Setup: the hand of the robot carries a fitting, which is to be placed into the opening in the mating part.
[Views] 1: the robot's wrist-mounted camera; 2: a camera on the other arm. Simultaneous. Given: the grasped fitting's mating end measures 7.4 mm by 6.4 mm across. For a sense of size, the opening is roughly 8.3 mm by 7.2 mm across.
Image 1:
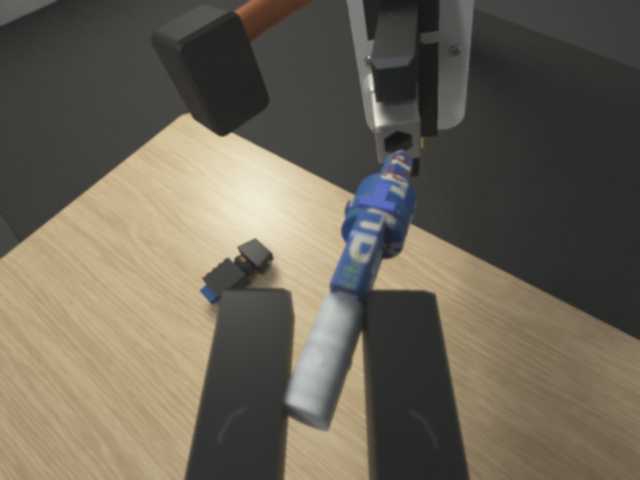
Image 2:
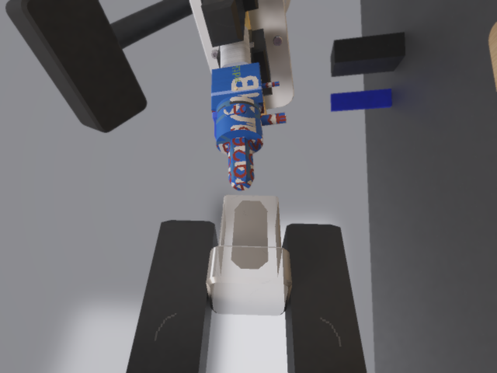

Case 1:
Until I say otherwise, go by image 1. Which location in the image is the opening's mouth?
(398, 143)
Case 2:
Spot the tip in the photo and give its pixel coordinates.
(401, 157)
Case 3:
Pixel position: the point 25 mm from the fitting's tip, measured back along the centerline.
(374, 229)
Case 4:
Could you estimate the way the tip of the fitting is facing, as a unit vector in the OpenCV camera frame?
[0.35, -0.75, 0.56]
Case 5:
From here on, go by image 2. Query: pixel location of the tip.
(241, 187)
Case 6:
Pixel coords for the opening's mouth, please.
(250, 210)
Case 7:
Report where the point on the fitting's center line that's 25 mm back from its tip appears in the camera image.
(238, 117)
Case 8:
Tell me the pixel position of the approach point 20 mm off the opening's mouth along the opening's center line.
(252, 162)
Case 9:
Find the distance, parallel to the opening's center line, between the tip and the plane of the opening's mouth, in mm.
8.9 mm
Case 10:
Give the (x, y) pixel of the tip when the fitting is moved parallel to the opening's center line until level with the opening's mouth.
(240, 210)
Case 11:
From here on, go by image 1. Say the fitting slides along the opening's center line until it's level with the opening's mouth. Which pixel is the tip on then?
(398, 135)
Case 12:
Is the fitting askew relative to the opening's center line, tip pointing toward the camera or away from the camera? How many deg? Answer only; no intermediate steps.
6.1° away
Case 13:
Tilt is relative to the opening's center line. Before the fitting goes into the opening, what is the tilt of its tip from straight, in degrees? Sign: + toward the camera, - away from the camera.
-6.1°
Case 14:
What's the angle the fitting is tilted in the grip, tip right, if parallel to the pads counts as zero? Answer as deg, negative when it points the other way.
19.5
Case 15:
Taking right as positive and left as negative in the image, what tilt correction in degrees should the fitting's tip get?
-18.8°
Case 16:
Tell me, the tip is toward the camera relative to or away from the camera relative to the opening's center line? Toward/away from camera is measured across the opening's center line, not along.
toward
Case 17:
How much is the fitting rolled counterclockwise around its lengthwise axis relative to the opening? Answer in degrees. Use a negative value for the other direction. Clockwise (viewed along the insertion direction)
-8.5
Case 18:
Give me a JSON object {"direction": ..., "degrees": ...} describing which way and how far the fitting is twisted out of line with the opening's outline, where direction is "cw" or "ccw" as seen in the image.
{"direction": "cw", "degrees": 8.5}
